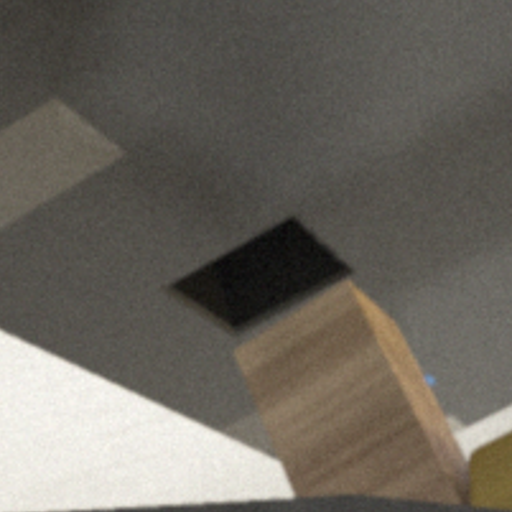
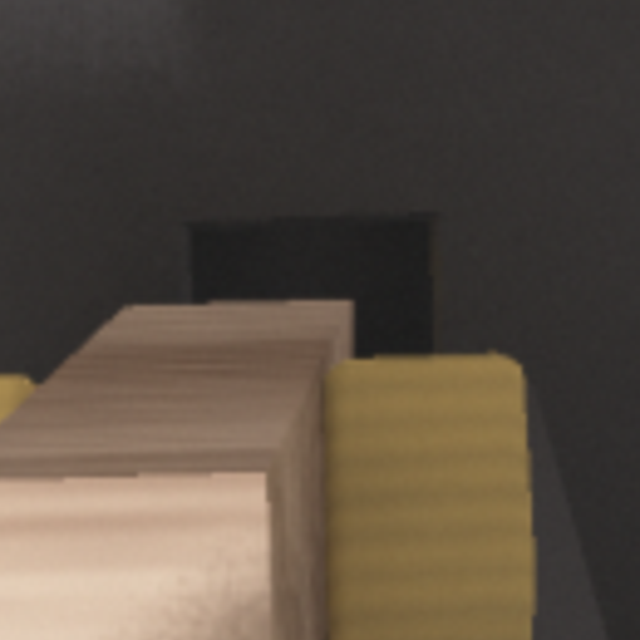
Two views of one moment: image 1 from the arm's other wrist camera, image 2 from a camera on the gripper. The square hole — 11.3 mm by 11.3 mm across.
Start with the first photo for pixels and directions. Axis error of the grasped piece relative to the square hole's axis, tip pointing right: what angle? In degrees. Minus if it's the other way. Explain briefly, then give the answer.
Tip at (317,336)
10 mm back along its center line: (371,449)
If it were straight, that would be at (362,453)
The difference has a component of 9.7 px right
At about 14.05 px/mm, that's 9.7 / 14.05 = 0.7 mm
Its back end leans asin(0.7 / 10) = 4° that way, so its tip points left
Answer: -4
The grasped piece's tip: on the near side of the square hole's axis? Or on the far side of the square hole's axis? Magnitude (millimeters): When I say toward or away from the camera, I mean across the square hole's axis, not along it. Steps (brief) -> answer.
Tip at (317,336), square hole at (262,280)
Gap along the axis ≈ 7.8 mm
Pushed straight in, it lands at (286,254)
Its miss has a component of 15.9 px to the near side
Scale that way ≈ 6.38 px/mm
Offset = 15.9 / 6.38 = 2.5 mm
Answer: near side, 2.5 mm
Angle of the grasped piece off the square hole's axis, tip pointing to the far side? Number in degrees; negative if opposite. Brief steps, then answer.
If it were straight, the grasped piece would be seen about 63° from end-on
It's seen about 63° from end-on
Its back end leans 63 - 63 = 0°
Answer: 0
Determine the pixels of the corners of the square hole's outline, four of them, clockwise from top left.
(168,289), (292,219), (349,272), (237,333)
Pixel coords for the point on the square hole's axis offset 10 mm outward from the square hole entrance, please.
(301,385)
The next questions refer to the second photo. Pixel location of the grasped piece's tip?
(241,415)
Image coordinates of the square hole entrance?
(313,346)
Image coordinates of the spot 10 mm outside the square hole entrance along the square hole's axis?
(310,383)
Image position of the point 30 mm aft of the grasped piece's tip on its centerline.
(140,584)
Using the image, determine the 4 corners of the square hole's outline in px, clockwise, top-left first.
(188,230), (430,222), (437,461), (195,471)
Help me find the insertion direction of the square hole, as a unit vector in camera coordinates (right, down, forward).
[-0.09, -0.01, 1.00]
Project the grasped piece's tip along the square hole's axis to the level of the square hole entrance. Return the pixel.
(248,384)
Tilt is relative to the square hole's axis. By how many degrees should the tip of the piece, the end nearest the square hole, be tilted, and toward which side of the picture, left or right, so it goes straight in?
4° to the left
